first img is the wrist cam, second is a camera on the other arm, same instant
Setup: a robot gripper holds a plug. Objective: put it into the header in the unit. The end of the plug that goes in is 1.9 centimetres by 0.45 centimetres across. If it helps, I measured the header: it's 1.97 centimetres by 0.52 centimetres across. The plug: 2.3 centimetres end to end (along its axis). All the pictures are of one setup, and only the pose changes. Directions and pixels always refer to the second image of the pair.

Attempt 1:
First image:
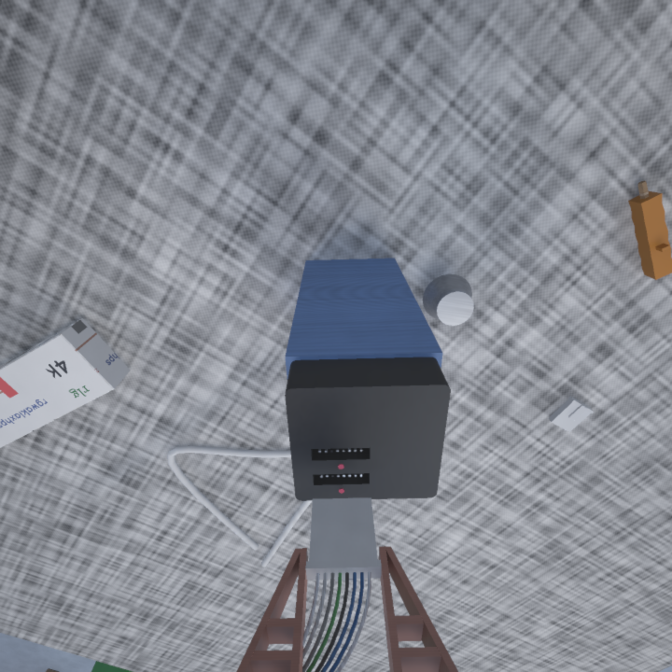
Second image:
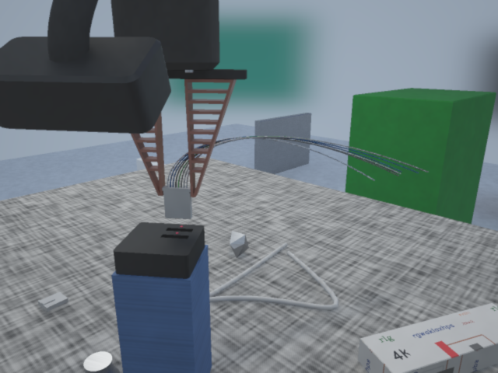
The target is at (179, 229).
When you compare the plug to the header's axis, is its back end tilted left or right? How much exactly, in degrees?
0 degrees

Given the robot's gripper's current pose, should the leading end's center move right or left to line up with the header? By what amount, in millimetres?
0.0 mm

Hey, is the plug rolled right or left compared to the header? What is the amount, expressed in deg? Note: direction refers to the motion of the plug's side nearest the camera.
0 degrees

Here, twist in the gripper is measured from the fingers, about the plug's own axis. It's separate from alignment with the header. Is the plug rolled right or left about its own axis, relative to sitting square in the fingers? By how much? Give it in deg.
0 degrees

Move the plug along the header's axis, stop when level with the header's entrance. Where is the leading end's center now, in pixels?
(179, 229)

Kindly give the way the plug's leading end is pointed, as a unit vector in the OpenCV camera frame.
[0.00, 0.95, 0.31]

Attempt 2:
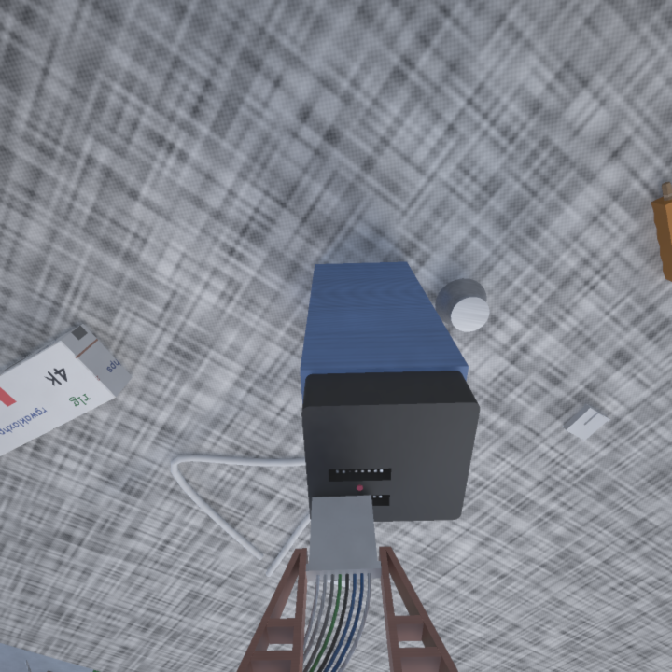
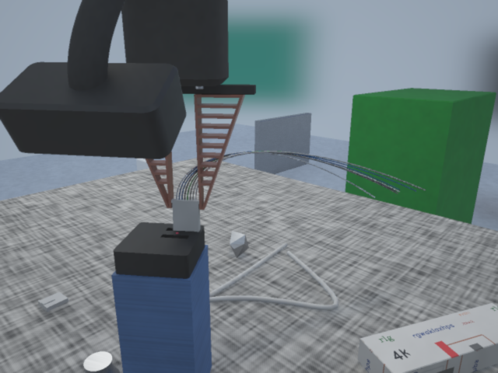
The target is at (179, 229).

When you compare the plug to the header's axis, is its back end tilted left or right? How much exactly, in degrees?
Right, 1 degree

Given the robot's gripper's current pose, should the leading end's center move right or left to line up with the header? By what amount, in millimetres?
Left, 5.2 mm

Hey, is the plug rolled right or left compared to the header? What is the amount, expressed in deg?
Right, 2 degrees

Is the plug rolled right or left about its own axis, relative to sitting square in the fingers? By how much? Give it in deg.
Right, 2 degrees

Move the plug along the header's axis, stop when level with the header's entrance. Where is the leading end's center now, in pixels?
(186, 230)

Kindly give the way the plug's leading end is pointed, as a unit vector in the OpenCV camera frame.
[-0.01, 0.97, 0.24]
